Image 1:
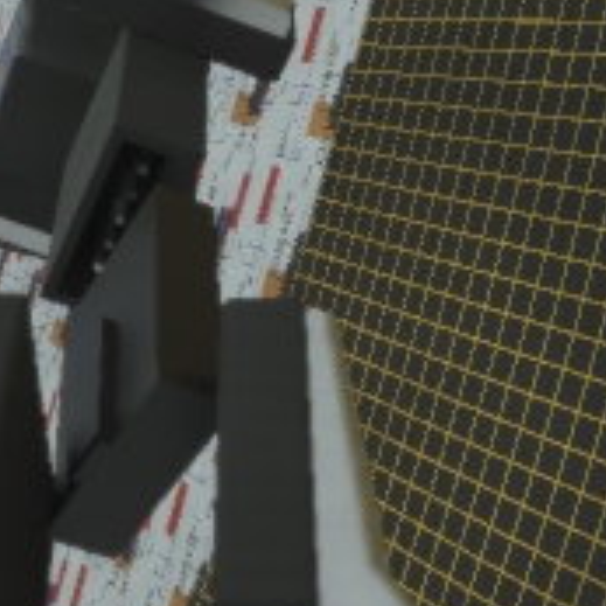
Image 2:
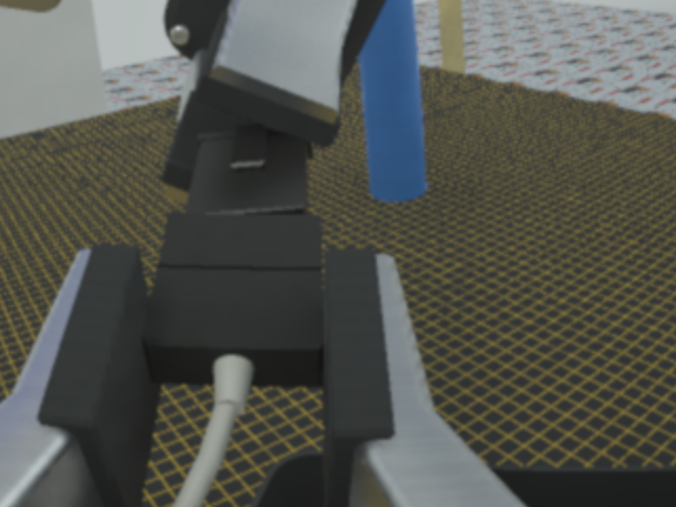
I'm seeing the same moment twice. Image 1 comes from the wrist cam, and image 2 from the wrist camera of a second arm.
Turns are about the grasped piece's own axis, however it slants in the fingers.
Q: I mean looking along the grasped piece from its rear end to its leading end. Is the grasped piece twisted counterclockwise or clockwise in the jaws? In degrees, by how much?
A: 29 deg clockwise
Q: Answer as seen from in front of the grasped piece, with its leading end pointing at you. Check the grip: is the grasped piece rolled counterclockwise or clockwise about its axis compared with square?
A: Counterclockwise
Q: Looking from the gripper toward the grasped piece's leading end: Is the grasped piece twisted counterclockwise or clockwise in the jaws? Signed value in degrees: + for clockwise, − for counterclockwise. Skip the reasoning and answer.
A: 29
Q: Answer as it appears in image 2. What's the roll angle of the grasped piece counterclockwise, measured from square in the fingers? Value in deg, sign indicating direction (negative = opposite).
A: 29
